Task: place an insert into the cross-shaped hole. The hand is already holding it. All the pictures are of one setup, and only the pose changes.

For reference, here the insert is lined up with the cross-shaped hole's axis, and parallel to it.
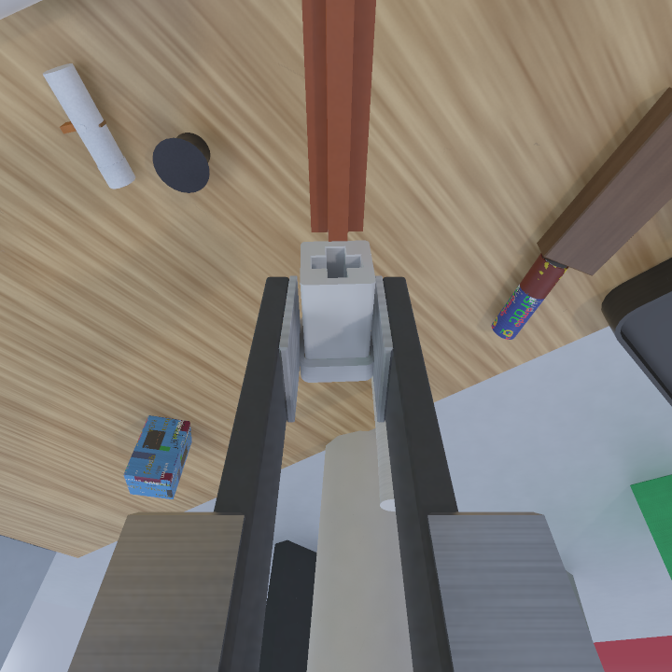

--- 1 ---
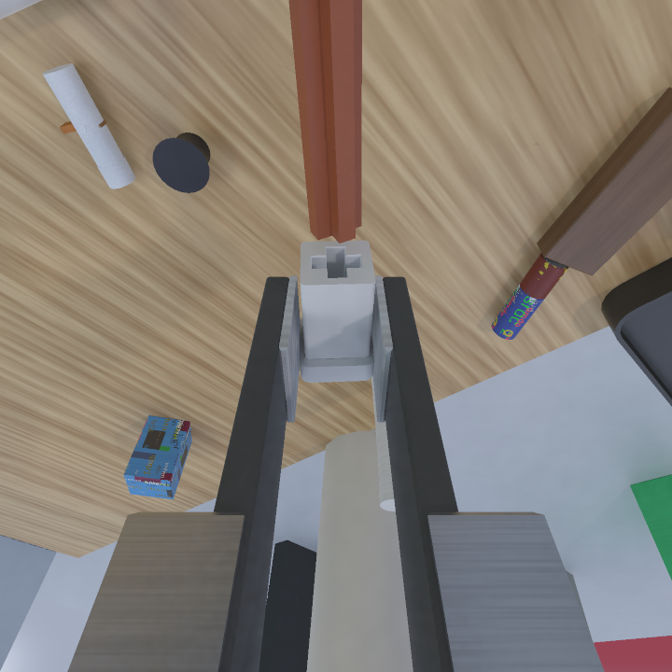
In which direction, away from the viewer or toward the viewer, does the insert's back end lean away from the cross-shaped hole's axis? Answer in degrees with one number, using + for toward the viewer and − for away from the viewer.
0
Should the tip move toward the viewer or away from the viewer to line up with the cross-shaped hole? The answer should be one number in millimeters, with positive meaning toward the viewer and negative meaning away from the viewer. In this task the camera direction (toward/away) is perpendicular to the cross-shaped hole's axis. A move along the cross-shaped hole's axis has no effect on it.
3.9
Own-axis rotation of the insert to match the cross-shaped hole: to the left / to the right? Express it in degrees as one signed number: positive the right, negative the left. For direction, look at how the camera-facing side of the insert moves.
-24
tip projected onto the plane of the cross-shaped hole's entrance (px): [335, 251]
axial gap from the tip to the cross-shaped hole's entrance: 5.7 mm
